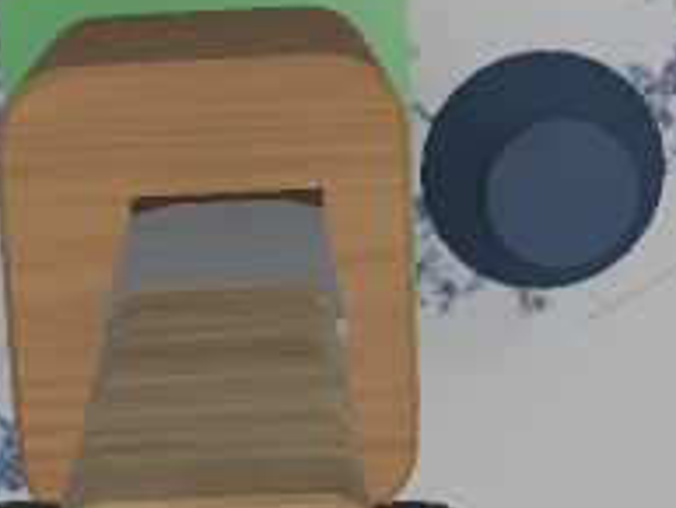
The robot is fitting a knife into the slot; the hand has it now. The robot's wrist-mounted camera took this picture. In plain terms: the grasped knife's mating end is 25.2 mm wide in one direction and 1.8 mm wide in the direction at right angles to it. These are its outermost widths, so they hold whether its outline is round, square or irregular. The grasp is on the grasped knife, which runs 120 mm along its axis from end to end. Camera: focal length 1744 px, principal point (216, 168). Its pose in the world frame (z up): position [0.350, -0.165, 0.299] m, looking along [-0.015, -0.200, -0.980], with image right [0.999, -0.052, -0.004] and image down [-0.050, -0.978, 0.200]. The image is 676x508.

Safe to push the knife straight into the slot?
Yes. It's lined up and straight, so push it straight in.

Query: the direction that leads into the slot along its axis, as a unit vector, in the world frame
[0.00, 0.00, -1.00]

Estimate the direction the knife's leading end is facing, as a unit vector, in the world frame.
[0.01, 0.00, -1.00]

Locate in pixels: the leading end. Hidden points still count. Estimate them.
(226, 204)

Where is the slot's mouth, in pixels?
(226, 203)

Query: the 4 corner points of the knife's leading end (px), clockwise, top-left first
(175, 204), (277, 199), (278, 205), (175, 210)

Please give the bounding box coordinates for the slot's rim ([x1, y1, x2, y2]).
[129, 188, 324, 218]

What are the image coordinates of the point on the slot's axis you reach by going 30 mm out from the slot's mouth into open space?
(227, 258)

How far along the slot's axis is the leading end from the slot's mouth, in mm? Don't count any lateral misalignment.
Hard to tell when looking along the axis: about 0 to 5 mm. A side view would settle it.

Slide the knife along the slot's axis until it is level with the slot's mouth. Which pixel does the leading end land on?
(226, 204)
